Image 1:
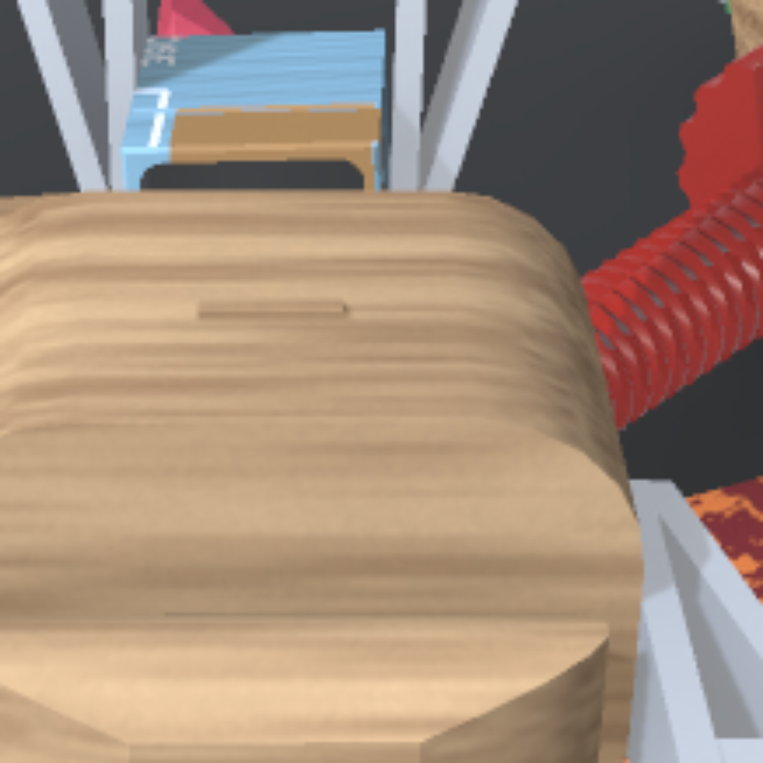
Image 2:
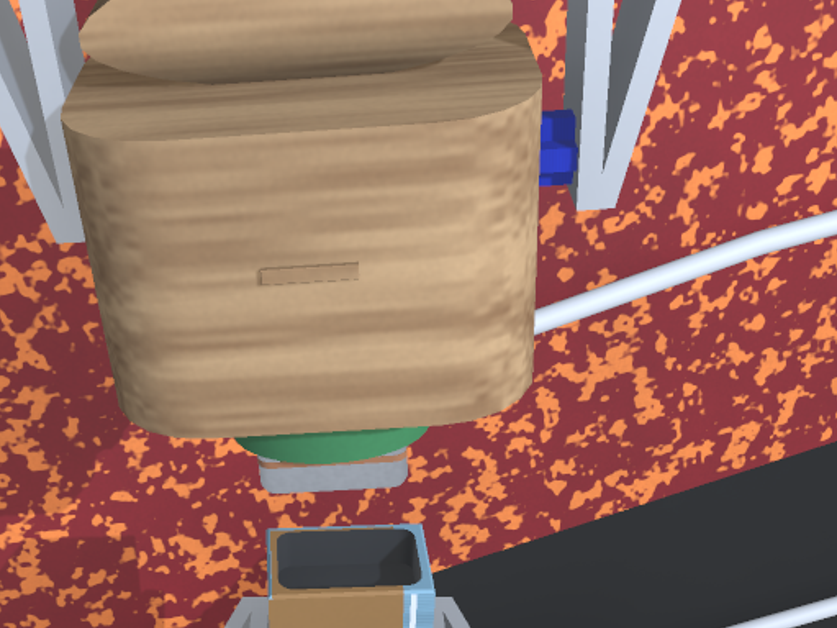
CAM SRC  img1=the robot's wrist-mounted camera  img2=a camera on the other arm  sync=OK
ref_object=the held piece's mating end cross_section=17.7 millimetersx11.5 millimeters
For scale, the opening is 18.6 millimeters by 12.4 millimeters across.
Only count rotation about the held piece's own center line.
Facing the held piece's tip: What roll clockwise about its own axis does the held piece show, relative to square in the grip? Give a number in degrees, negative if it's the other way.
0.0
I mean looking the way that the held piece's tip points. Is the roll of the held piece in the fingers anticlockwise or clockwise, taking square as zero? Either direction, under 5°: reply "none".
none
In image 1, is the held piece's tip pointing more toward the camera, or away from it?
Away
